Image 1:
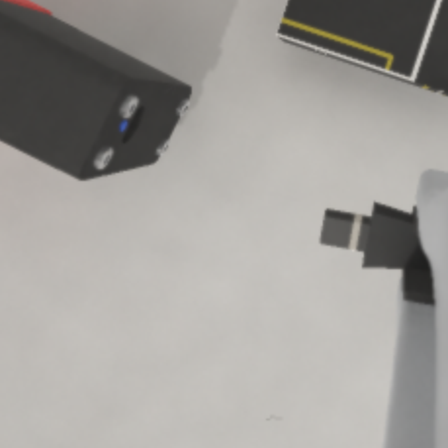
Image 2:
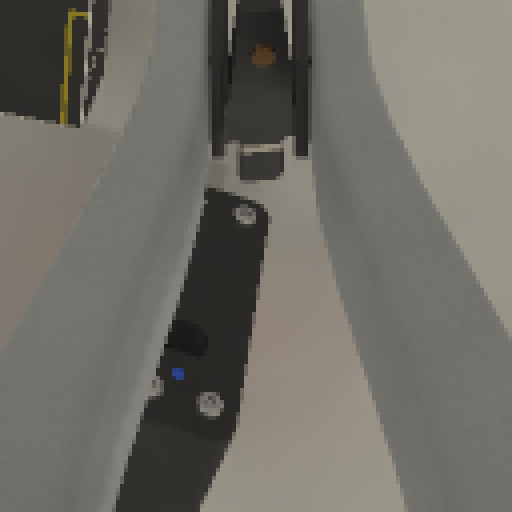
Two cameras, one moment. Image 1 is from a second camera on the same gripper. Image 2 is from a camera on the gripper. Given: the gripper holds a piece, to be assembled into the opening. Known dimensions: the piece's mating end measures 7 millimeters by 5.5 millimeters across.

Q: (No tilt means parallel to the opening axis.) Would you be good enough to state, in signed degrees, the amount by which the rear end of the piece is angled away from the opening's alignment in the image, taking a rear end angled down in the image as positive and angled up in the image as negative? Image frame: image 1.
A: -16°
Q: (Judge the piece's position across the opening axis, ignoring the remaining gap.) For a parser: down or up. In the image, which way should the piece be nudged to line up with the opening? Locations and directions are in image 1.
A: up
